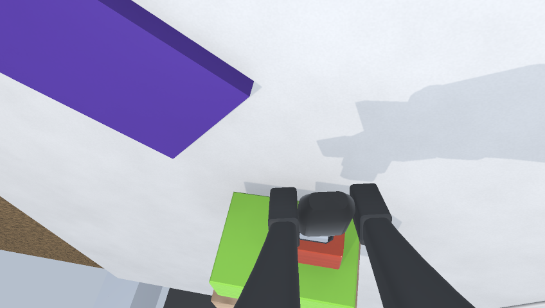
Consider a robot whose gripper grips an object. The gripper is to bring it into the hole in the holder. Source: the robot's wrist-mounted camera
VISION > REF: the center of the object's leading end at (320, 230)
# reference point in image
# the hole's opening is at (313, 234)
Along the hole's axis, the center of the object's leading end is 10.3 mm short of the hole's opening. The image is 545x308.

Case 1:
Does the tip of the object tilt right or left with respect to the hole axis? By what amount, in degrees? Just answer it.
2° left

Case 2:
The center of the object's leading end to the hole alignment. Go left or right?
Left

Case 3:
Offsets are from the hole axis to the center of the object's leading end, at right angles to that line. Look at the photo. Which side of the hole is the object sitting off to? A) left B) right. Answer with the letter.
B

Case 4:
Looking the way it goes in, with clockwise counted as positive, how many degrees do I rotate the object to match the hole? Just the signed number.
+11

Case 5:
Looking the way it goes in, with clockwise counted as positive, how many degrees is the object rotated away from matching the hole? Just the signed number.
-11

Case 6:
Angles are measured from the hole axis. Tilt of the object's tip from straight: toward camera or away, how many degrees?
Away, 8°

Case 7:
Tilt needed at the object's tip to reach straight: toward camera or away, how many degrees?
Toward, 8°

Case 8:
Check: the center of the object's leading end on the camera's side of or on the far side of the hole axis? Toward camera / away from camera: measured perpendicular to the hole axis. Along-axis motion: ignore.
Camera's side

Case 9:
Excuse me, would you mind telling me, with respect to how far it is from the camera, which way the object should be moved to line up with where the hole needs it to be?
Farther from the camera
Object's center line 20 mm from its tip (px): (324, 214)
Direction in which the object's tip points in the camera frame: [0.06, 0.44, 0.90]
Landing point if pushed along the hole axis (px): (319, 240)
